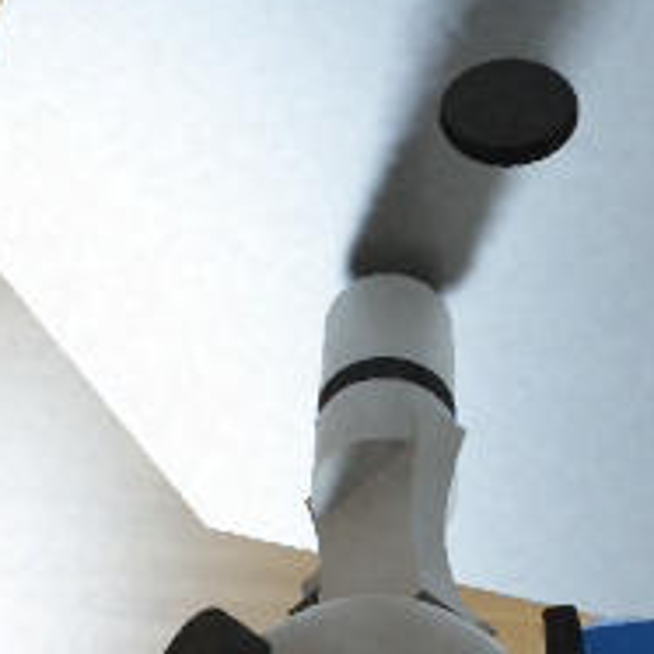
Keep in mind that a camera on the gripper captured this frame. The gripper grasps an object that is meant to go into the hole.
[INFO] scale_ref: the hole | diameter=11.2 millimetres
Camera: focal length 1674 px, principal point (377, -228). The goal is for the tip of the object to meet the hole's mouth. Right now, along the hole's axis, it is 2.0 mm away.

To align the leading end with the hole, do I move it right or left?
right

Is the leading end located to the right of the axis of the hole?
no

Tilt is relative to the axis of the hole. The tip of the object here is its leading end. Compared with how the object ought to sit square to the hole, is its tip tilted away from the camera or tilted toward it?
Away from the camera

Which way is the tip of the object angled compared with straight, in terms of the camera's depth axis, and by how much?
Away from the camera, 8°

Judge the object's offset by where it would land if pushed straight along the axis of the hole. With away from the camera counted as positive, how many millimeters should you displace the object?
-20.8 mm

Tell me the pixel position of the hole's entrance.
(508, 113)

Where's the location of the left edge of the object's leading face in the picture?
(327, 326)

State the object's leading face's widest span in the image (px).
123

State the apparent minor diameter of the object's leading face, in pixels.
99

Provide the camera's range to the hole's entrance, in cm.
13.6 cm

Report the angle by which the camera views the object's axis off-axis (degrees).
39

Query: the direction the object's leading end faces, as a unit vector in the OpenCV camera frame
[0.03, -0.36, 0.93]

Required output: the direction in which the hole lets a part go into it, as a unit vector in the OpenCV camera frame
[0.00, -0.49, 0.87]

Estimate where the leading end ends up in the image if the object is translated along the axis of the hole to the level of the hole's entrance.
(388, 306)

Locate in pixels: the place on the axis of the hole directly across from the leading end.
(510, 130)

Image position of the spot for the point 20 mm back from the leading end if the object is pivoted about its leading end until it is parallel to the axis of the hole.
(389, 533)

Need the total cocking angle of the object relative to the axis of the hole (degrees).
8
